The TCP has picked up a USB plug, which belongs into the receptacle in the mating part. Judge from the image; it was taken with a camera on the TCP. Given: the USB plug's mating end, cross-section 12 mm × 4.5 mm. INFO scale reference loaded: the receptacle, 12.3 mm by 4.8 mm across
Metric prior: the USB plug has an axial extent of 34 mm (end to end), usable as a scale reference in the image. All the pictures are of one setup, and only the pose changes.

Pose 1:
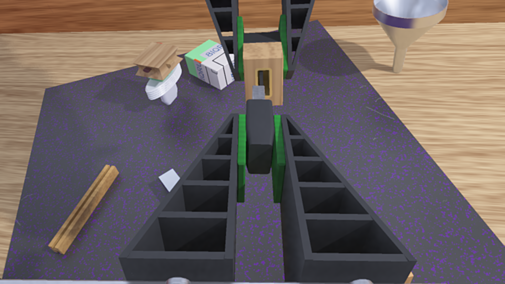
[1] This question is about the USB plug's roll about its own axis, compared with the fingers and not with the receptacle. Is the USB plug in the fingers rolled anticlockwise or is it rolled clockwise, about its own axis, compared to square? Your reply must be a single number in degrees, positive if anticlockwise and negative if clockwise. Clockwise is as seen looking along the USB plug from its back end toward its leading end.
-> 0

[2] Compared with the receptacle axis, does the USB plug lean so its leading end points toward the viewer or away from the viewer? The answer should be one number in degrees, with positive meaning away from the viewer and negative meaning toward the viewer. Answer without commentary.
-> 0
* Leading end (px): [257, 98]
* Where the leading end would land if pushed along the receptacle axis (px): [257, 83]

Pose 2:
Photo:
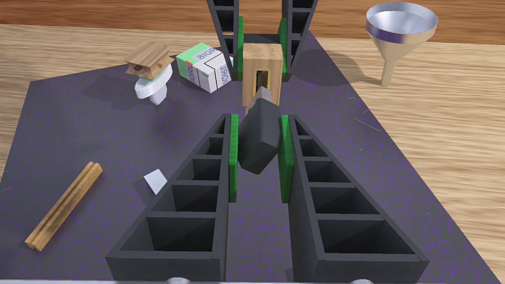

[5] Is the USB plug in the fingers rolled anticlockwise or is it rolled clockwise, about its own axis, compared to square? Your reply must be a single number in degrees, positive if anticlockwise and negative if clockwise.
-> -29

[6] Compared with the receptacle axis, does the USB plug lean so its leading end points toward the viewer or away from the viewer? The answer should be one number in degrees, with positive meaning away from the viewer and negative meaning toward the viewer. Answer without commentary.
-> 0
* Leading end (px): [257, 99]
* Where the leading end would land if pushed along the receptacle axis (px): [257, 84]
